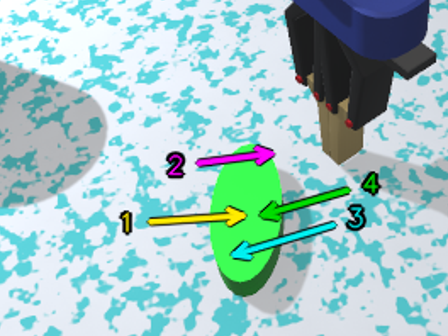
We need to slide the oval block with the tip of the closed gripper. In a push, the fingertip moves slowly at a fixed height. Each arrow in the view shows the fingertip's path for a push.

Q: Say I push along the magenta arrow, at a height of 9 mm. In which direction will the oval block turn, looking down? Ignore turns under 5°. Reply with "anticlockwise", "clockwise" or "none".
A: clockwise
